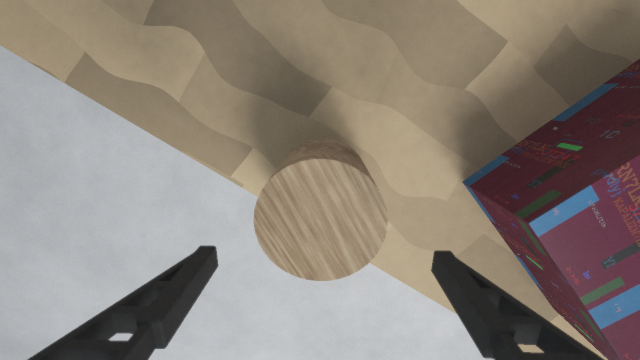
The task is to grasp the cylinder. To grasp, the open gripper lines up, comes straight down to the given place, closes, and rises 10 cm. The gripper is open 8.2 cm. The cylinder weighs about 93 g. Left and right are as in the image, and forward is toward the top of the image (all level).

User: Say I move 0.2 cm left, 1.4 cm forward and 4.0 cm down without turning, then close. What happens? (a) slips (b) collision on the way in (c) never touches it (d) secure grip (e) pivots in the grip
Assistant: d

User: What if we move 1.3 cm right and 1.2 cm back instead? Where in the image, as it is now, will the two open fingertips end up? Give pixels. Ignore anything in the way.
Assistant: (253, 282) and (461, 287)

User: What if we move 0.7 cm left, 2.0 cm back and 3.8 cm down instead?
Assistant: (235, 249) and (387, 252)

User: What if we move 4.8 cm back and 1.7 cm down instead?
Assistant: (241, 322) and (407, 326)

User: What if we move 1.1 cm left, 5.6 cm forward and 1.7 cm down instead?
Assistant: (191, 105) and (405, 107)

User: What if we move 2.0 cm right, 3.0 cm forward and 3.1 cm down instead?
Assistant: (278, 162) and (458, 165)

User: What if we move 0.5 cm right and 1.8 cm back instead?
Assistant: (235, 294) and (439, 299)
